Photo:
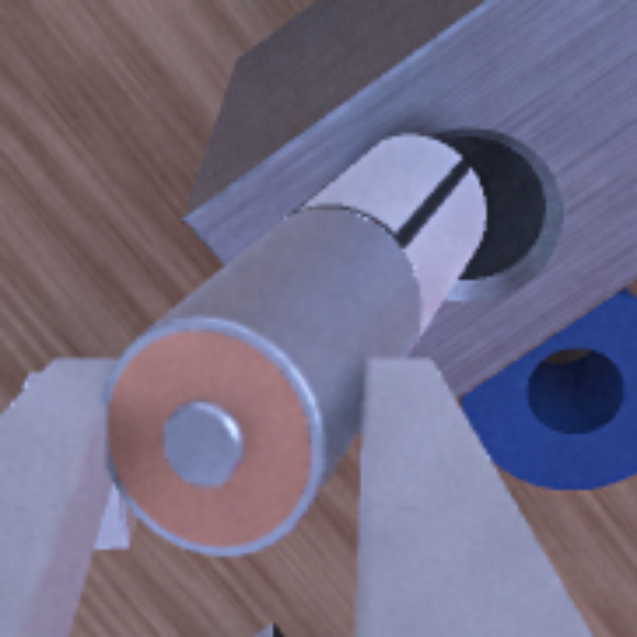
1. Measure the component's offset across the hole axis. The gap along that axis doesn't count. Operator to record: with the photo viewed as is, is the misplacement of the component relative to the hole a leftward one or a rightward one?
Leftward

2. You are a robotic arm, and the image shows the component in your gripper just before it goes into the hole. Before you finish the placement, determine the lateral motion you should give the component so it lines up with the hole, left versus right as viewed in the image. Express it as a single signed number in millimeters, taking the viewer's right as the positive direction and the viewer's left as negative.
+6.7 mm

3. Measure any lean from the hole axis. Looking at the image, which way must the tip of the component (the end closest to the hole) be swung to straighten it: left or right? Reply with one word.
left

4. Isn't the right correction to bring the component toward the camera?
No

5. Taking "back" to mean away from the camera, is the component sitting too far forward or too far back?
too far forward

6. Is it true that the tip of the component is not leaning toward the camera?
Yes

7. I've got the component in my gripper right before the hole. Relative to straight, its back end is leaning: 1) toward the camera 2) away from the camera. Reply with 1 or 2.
1
